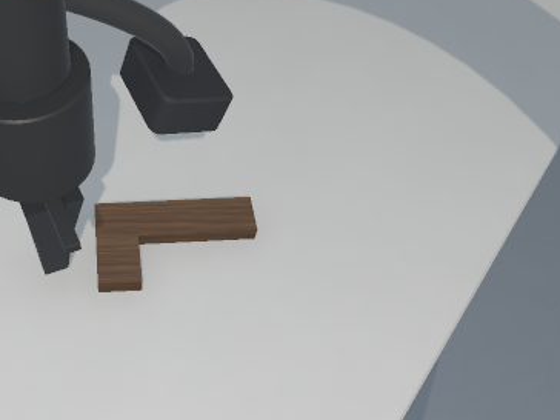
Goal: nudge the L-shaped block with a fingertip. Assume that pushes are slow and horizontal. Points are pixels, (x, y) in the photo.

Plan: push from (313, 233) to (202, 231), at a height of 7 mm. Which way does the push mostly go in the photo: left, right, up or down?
left

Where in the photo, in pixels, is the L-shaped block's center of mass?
(161, 231)

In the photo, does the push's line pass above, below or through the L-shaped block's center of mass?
Through it

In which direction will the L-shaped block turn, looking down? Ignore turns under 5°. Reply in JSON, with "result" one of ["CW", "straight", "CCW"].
{"result": "straight"}
